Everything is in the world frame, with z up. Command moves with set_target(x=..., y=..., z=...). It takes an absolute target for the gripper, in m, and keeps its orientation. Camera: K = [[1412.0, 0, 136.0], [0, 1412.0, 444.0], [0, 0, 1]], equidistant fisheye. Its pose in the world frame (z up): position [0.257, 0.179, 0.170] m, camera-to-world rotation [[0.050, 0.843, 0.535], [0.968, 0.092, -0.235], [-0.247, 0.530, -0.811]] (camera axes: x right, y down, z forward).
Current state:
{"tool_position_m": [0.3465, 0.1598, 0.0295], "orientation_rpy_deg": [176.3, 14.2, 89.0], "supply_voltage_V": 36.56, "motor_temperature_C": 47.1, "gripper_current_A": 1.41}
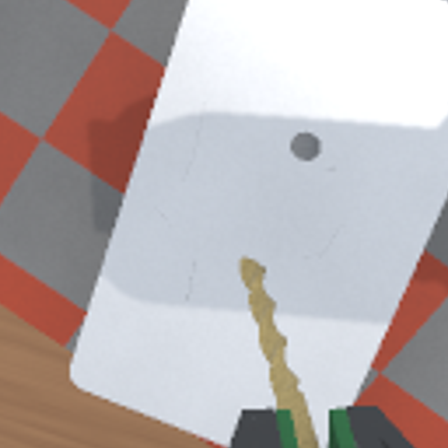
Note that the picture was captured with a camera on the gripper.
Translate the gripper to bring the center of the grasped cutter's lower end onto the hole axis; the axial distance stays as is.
set_target(x=0.3313, y=0.1664, z=0.0295)
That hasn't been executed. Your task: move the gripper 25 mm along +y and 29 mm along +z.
set_target(x=0.3465, y=0.1848, z=0.0585)
